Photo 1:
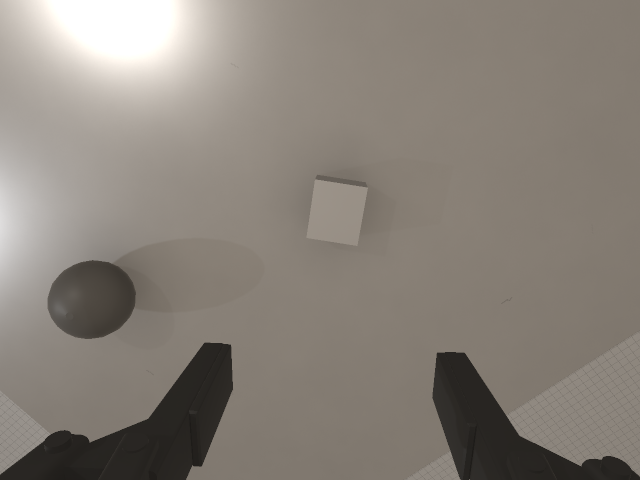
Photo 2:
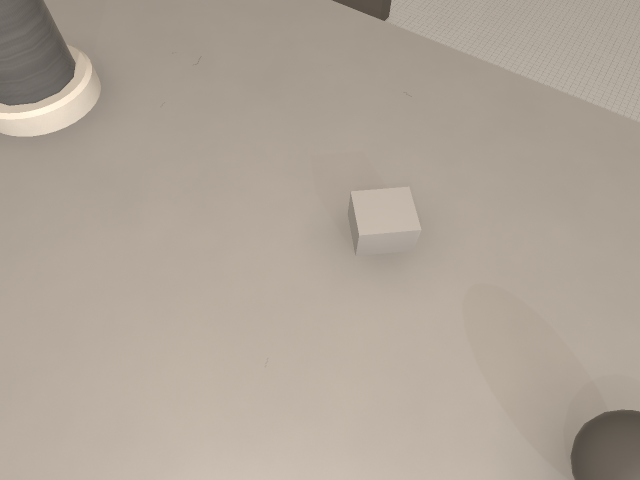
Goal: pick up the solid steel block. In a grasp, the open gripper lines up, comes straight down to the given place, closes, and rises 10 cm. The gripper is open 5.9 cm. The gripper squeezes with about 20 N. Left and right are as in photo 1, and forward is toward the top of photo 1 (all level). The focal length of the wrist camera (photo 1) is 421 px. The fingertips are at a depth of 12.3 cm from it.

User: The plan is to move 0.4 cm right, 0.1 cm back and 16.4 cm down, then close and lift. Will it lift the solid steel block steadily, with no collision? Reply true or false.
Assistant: true

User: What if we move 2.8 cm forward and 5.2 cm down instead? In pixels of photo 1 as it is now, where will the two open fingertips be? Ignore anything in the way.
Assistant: (260, 232) and (410, 236)

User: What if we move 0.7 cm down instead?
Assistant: (237, 354) and (429, 362)

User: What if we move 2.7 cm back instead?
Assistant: (237, 442) and (427, 451)

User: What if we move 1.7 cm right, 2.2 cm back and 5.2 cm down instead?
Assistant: (304, 346) and (444, 351)

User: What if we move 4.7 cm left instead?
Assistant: (76, 362) and (271, 370)

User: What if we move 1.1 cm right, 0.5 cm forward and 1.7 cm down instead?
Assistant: (276, 326) and (457, 333)

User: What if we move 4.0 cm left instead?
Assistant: (99, 363) and (295, 371)

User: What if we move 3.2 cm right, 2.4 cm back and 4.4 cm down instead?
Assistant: (339, 359) and (485, 365)
